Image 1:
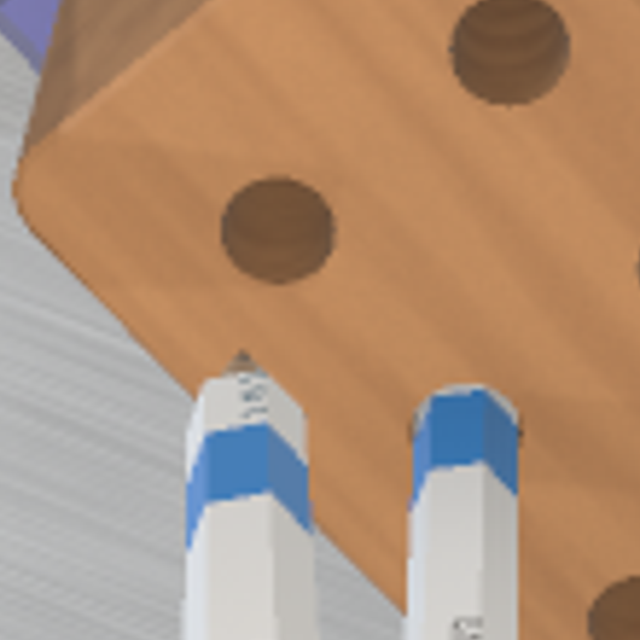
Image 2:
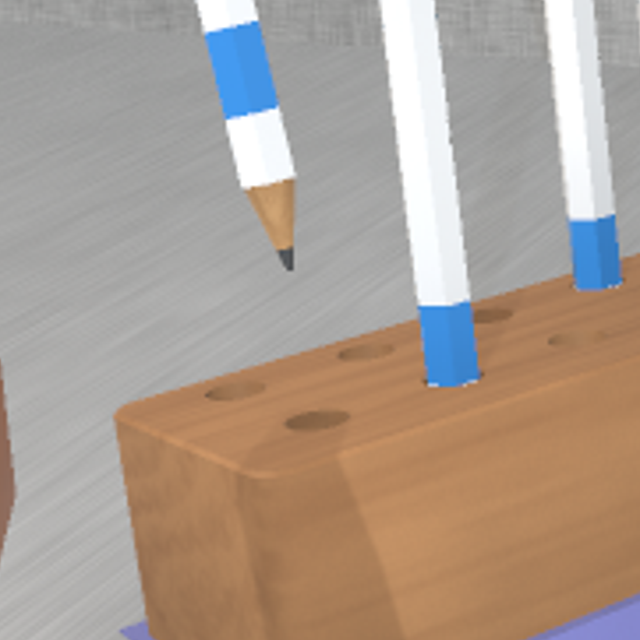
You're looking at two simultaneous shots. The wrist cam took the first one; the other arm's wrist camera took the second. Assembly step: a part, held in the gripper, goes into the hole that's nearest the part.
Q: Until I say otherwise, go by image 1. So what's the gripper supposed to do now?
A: Swing the part's tail end 3 degrees to the left and 7 degrees further from the camera, pivoting on its leading end. Shift the part 2 mm to the right. Then slide it straight in.

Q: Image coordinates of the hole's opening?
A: (278, 231)

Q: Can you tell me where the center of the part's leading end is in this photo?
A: (242, 357)

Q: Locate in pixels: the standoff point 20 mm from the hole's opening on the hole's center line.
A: (264, 342)

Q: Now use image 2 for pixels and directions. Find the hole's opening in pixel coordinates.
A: (317, 420)

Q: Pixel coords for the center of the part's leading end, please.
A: (290, 270)

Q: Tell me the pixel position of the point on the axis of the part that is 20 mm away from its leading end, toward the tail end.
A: (258, 137)

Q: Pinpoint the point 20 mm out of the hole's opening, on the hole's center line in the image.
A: (299, 291)

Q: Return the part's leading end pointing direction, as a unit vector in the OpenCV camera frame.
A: [0.22, 0.97, 0.13]

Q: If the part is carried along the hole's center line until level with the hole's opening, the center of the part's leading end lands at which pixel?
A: (311, 423)

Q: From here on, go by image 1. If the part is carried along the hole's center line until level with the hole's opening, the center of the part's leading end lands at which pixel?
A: (260, 224)
